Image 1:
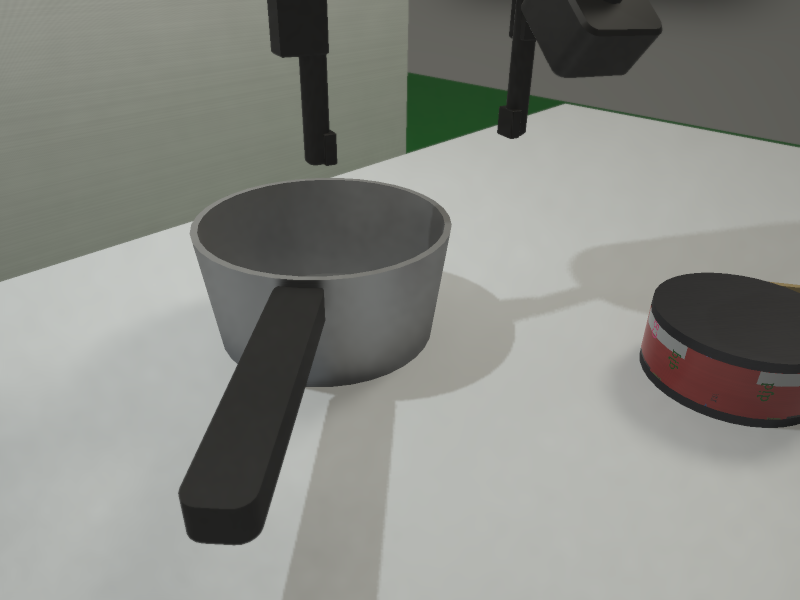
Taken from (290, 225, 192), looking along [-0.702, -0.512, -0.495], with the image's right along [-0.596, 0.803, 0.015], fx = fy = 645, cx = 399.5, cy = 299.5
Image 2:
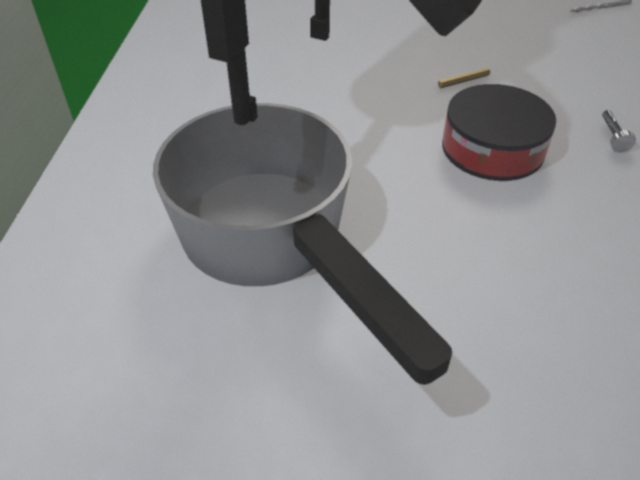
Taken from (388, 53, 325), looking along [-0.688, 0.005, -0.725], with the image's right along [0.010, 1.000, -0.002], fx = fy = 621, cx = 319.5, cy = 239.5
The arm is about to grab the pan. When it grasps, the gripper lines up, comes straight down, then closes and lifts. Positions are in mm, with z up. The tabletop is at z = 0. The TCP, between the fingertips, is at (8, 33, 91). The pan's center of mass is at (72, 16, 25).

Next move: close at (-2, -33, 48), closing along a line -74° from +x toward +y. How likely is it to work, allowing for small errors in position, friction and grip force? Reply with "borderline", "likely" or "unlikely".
unlikely
